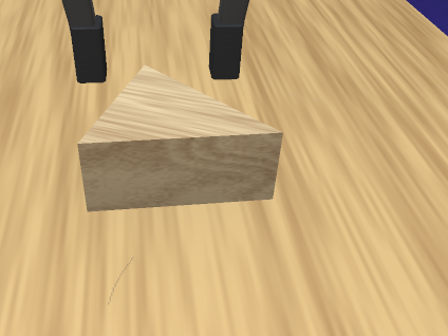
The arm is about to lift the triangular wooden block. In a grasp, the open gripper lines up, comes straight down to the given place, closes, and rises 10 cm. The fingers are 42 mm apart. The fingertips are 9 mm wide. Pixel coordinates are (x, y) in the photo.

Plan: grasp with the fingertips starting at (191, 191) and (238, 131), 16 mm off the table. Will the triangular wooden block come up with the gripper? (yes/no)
yes
